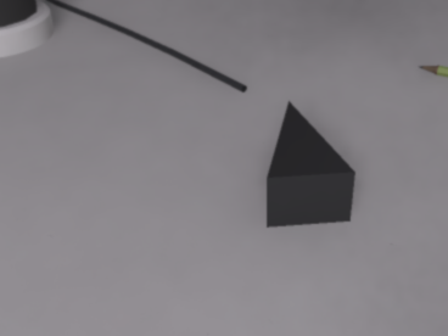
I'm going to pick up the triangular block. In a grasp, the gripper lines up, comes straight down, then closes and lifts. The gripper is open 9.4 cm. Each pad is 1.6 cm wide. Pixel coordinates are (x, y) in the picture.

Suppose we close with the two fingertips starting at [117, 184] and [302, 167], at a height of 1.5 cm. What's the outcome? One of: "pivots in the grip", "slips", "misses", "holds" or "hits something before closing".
hits something before closing
